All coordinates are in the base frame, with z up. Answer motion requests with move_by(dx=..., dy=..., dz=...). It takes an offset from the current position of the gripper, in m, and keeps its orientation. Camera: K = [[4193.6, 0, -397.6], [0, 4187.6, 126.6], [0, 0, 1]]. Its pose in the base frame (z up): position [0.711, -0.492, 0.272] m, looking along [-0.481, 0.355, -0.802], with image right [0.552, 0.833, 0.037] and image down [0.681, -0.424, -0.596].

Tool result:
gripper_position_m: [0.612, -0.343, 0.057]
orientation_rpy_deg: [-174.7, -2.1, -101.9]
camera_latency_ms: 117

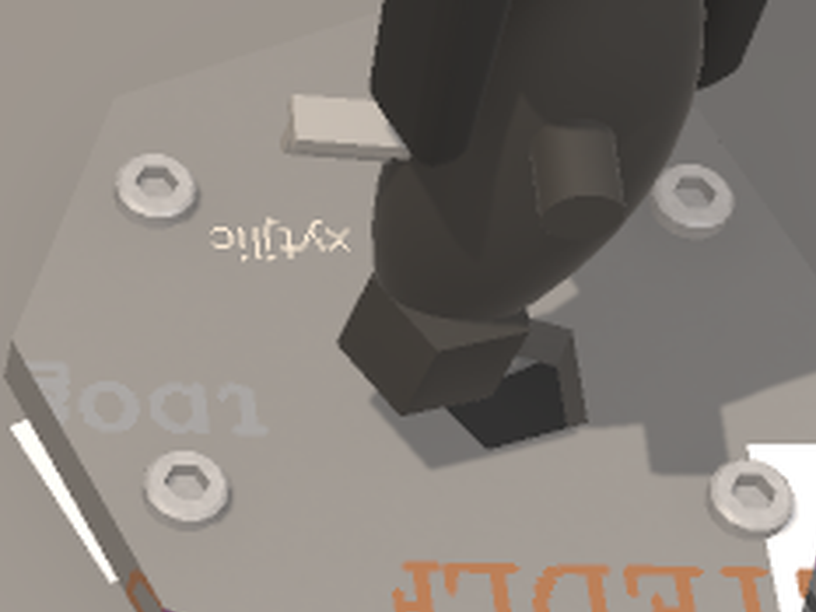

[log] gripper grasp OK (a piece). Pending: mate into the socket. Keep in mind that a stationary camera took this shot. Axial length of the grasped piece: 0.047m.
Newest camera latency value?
117 ms

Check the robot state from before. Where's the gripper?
[0.612, -0.343, 0.057]

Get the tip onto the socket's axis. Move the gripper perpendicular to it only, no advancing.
move_by(dx=0.001, dy=0.010, dz=0.000)

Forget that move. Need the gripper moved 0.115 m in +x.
move_by(dx=0.115, dy=0.000, dz=0.000)
